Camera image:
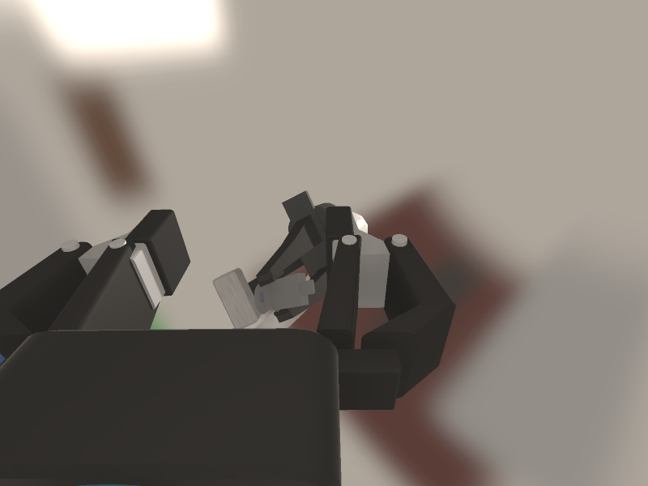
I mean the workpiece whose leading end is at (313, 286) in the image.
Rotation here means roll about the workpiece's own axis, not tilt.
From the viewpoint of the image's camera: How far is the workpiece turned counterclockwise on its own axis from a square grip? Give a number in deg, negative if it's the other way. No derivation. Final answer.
-24

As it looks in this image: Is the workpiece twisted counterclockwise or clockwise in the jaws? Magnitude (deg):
Clockwise, 24°
